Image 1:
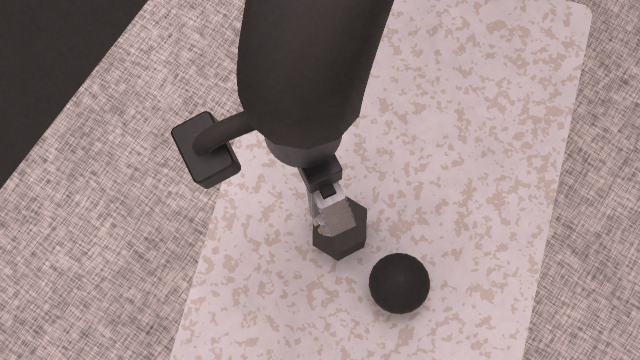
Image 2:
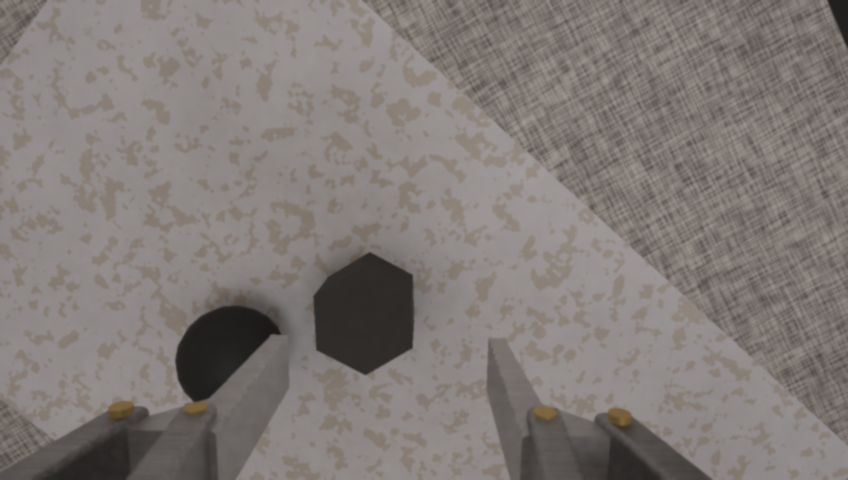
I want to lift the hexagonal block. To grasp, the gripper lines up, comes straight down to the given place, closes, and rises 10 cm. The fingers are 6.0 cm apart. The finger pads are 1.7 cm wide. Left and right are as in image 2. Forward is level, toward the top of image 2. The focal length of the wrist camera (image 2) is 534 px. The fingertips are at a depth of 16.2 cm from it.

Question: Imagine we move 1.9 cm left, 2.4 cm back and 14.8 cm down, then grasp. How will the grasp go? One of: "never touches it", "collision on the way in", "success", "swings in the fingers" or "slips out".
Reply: success

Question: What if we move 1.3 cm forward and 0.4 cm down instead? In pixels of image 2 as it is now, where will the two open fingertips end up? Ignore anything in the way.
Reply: (291, 317) and (487, 319)

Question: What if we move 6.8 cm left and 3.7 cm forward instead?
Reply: (51, 241) and (257, 244)

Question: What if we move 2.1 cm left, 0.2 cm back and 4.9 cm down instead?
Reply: (266, 318) and (418, 320)

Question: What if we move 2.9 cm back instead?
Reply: (292, 450) and (485, 453)

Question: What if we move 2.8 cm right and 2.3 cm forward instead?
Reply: (381, 286) and (584, 289)

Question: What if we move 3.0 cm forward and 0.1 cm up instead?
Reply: (283, 266) and (489, 269)

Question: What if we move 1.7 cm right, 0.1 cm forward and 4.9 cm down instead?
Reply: (362, 311) and (515, 313)

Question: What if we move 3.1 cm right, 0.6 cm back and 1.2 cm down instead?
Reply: (394, 363) and (578, 366)
